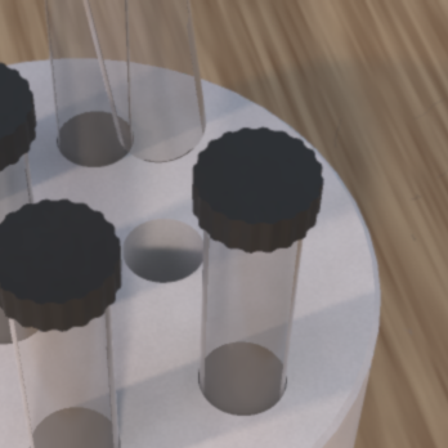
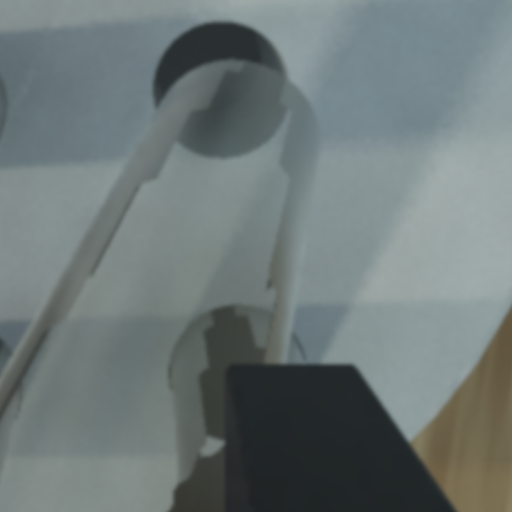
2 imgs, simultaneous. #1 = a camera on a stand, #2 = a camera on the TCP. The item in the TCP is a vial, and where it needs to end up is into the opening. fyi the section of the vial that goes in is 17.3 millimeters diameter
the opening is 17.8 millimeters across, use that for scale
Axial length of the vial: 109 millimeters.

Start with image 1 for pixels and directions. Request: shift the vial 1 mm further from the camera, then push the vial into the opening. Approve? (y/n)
No. Tilt the vial's back end 5.8° to the right and 12.0° further from the camera, pivoting on its leading end. Then make that move, and push it straight in.
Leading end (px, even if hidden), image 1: (161, 126)
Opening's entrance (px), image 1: (163, 250)
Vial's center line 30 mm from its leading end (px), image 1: (143, 33)
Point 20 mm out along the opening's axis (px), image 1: (163, 188)
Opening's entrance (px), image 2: (221, 89)
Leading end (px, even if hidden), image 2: (237, 139)
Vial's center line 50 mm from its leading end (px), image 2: (159, 351)
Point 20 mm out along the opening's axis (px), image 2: (231, 108)
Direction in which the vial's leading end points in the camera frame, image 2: [0.17, -0.15, 0.97]
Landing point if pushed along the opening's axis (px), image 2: (217, 96)
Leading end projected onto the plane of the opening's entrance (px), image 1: (162, 253)
